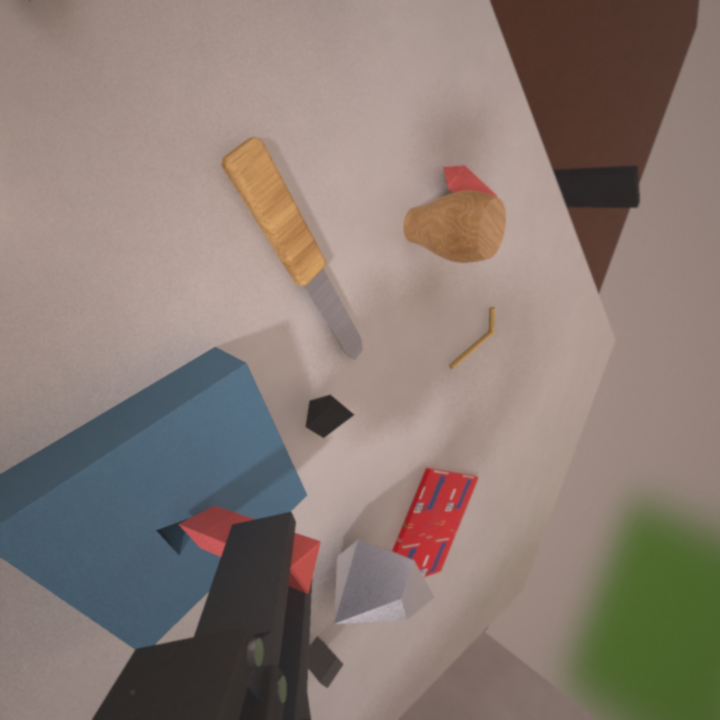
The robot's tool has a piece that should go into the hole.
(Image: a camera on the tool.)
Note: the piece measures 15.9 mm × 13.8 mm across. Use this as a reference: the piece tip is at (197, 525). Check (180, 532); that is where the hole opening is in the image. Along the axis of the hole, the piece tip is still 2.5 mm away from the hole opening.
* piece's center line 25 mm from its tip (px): (242, 542)
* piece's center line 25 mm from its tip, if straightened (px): (229, 564)
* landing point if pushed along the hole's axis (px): (194, 521)
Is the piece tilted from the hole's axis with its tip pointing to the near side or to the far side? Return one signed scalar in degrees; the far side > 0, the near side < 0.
6
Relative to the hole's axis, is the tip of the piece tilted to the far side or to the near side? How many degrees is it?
6 degrees to the far side
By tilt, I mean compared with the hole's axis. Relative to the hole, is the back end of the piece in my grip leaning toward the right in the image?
Yes
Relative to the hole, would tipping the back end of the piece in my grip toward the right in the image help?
No
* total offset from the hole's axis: 5.8 mm
